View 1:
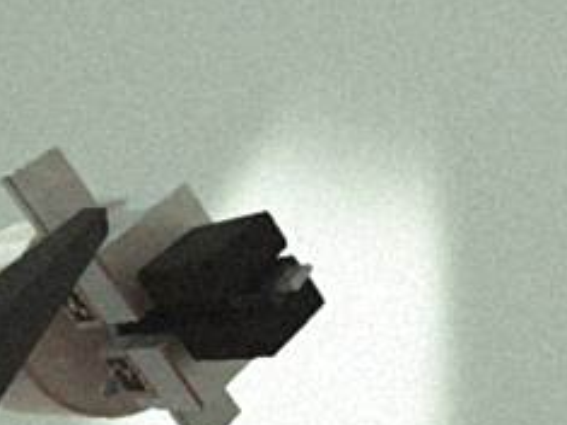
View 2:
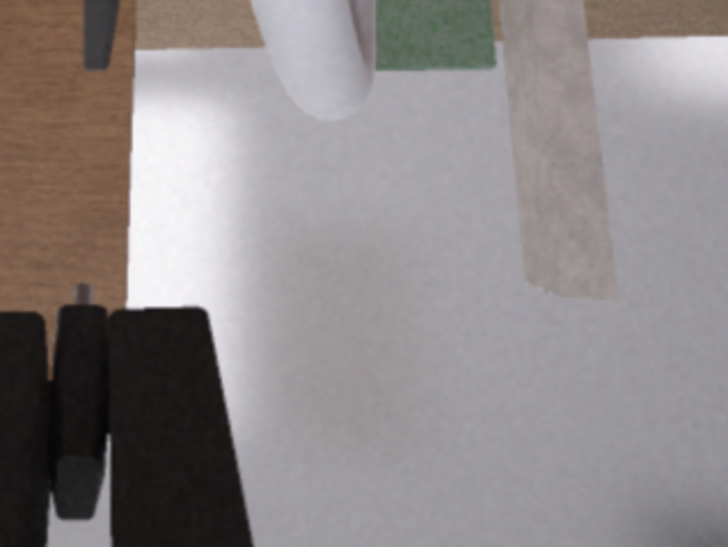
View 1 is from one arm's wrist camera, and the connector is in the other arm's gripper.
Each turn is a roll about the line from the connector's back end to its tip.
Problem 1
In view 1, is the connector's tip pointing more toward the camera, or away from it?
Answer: Toward

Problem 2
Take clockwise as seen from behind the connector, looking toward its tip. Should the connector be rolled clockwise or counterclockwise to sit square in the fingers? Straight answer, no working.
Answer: Counterclockwise
